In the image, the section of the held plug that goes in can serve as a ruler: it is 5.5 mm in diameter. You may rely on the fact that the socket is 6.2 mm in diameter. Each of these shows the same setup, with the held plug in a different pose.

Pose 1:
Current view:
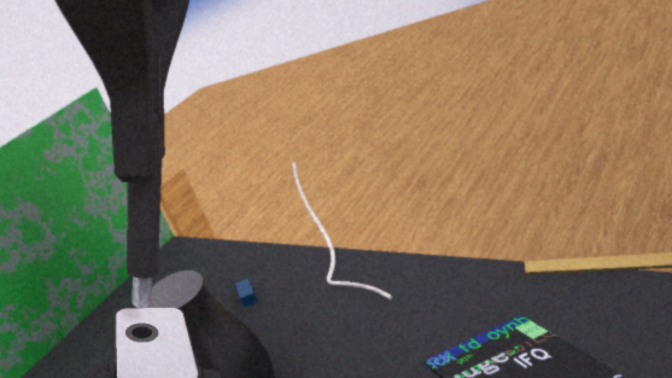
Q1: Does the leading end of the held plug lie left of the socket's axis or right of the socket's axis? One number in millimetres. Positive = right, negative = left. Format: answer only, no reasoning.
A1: -0.2
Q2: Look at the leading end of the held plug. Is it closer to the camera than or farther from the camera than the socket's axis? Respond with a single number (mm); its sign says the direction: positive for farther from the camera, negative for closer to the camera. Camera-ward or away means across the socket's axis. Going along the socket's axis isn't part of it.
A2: 0.0
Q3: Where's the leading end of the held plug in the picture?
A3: [141, 305]

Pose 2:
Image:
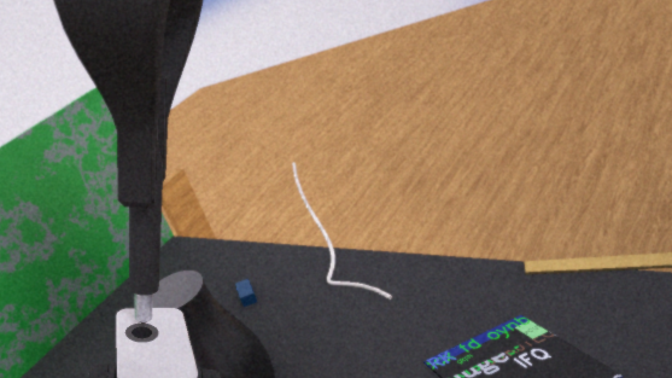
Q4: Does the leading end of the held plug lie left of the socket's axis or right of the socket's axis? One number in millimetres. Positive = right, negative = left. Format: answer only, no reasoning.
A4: +0.3
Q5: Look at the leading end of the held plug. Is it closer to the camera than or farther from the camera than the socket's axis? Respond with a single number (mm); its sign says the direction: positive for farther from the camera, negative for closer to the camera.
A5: +2.9
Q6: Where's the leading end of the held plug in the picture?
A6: [143, 319]

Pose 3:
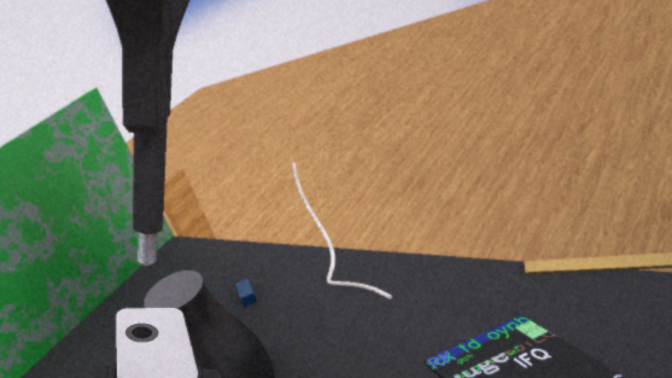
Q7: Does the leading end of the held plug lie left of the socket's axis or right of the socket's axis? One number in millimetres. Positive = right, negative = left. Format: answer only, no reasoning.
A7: +1.0
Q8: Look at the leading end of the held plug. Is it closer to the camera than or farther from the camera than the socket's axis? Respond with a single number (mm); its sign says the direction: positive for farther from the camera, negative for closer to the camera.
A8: +8.1
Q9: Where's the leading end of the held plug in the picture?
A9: [146, 262]
